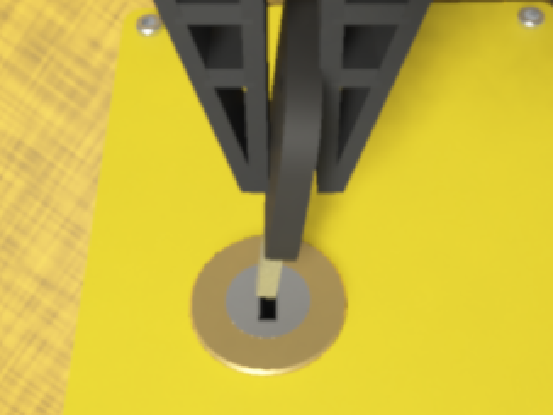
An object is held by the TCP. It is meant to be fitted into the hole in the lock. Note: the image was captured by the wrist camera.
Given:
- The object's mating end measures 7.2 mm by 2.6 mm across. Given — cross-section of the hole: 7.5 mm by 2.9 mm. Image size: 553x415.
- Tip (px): (265, 288)
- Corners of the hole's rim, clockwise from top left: (259, 278), (277, 278), (277, 321), (258, 321)
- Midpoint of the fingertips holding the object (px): (292, 168)
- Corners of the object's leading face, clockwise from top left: (256, 282), (274, 283), (273, 295), (255, 294)
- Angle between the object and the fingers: 11 degrees
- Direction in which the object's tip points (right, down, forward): [-0.12, 0.67, 0.74]
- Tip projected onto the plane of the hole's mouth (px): (268, 322)

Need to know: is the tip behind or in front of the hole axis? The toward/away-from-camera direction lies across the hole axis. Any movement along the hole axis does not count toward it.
In front

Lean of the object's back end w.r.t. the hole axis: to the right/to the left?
Right

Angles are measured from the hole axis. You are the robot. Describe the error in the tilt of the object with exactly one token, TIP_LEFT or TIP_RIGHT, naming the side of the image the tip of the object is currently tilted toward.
TIP_LEFT

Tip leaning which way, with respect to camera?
Toward the camera.

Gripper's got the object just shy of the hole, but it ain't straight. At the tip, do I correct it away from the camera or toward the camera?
Away
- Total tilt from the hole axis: 11 degrees
